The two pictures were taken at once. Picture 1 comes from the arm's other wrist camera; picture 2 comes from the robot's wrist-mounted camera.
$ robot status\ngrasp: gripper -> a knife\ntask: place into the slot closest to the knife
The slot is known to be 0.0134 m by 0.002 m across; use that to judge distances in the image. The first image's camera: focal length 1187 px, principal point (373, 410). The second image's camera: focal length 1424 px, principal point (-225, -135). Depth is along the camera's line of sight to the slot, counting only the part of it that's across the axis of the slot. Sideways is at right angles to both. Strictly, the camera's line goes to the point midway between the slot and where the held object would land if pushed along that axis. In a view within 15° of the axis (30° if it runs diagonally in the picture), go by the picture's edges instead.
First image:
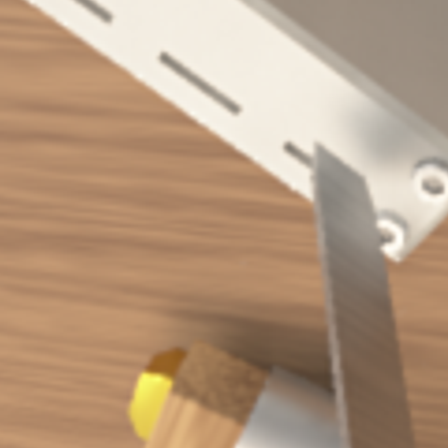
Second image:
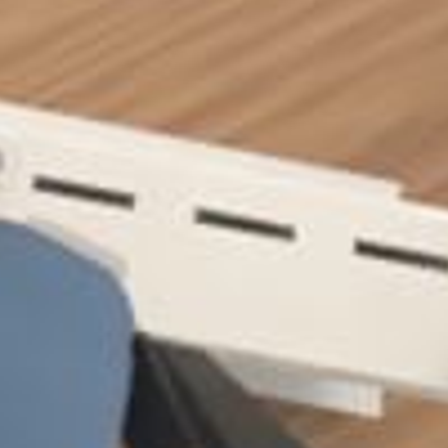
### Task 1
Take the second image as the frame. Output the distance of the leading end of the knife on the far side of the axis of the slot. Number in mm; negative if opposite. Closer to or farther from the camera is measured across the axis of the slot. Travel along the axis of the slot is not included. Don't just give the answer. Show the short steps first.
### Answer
The second image: tip at (81, 238), slot at (84, 192)
The first image: tip at (339, 160), slot at (322, 171)
Let g be the gap along the axis, d the offset away from the second image's camera, and s the offset downward in the second image
s ≈ 5.5 mm
In the second image it looks -0.3 mm out along the axis: 0.31 g + 0.95 d - 0.05 s = -0.3
In the first image it looks -2.5 mm out along the axis: 0.63 g - 0.08 d - 0.77 s = -2.5
Solving: g = 2.6 mm, d = -0.9 mm
So: -0.9
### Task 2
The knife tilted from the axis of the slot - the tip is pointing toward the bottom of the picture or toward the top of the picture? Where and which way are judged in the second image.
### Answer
Up
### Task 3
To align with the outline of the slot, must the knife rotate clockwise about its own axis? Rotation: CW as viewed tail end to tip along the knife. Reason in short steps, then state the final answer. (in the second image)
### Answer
Across its tip, its midline runs from (43, 219) to (120, 257)
Matched to the slot, that would run from (40, 229) to (122, 246)
So it's rolled about 15° clockwise
So: No
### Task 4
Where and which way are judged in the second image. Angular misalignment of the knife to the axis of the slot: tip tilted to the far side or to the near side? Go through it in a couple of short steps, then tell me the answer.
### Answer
Tip at (81, 238)
50 mm back along its center line: (45, 291)
If it were straight, that would be at (256, 264)
The difference has a component of 195.8 px to the near side
At about 10.92 px/mm, that's 195.8 / 10.92 = 17.9 mm
Its tail end leans asin(17.9 / 50) = 21° that way, so its tip points to the far side
So: Far side
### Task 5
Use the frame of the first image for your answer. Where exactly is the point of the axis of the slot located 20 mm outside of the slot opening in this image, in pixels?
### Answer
(280, 257)
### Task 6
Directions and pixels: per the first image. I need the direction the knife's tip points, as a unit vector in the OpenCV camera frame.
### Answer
[-0.11, -0.79, 0.60]
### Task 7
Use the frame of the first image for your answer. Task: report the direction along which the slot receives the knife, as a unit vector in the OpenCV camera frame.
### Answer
[0.25, -0.71, 0.66]
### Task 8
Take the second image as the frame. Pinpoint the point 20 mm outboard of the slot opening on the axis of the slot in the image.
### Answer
(140, 195)
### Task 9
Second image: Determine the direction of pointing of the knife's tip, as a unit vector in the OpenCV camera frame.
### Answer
[0.27, 0.15, 0.95]
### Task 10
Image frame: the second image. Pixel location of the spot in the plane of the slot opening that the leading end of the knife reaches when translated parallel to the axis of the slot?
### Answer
(74, 236)
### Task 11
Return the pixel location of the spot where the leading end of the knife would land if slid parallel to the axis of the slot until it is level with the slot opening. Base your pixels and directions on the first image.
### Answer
(345, 149)
